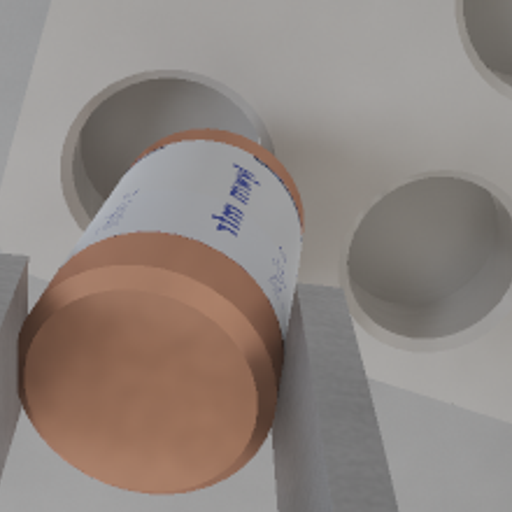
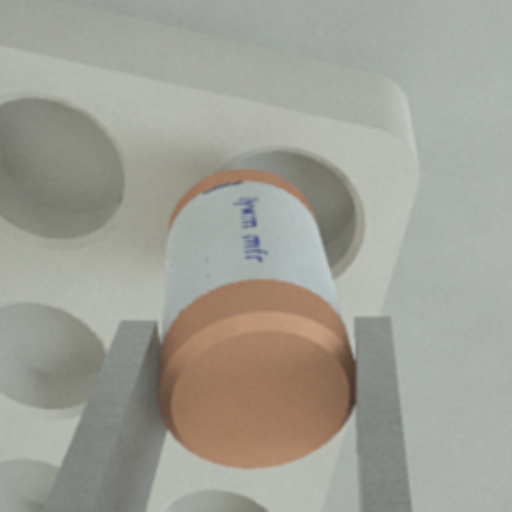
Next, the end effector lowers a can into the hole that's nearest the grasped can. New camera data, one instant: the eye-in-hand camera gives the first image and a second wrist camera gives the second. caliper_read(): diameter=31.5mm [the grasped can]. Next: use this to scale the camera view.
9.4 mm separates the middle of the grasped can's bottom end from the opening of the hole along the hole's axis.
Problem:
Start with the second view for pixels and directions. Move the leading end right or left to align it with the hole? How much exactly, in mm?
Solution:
right, 8 mm

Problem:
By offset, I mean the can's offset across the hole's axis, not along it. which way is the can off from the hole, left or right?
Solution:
left

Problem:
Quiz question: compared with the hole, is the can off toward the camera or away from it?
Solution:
Toward it

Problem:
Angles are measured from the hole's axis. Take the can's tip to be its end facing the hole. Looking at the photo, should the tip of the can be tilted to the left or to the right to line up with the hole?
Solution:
To the right.
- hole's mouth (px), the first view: (168, 174)
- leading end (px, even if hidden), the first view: (211, 215)
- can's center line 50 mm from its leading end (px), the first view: (150, 366)
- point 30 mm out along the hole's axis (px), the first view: (166, 246)
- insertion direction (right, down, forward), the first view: [0.08, -0.54, 0.84]
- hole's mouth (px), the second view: (282, 224)
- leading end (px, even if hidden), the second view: (242, 231)
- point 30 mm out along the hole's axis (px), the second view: (269, 294)
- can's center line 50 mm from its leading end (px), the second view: (259, 375)
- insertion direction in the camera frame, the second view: [0.00, -0.50, 0.87]
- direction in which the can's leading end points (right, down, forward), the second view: [-0.18, -0.50, 0.85]
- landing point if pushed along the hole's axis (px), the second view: (248, 212)
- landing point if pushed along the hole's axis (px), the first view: (209, 194)

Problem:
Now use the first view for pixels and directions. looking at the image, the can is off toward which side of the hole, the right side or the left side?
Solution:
the right side

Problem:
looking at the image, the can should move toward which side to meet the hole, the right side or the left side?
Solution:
the left side
